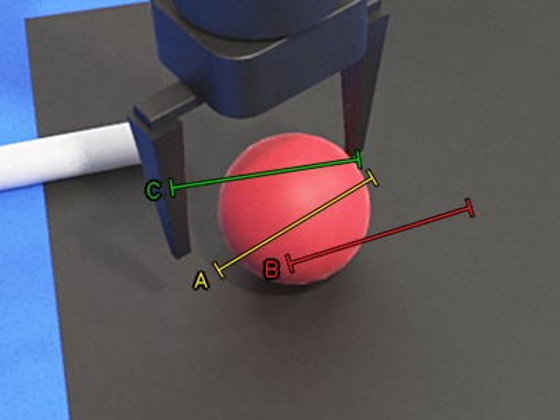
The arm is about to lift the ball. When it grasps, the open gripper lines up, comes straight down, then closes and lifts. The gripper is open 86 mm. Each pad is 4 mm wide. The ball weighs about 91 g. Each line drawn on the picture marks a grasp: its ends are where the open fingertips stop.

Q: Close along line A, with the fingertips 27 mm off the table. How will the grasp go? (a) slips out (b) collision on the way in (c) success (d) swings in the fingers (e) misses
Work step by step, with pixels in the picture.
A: Open fingertips: (218, 270) and (372, 177)
Way in: clear.
The fingers overlap it by 39 mm from their tips.
Width at the pads: 65 mm
Once gripped, the pads press on it head-on.
Weight: about 91 g
Center of mass: (293, 209), 3 mm horizontally from the middle of where it's gripped
The pads can hold that.
Answer: c
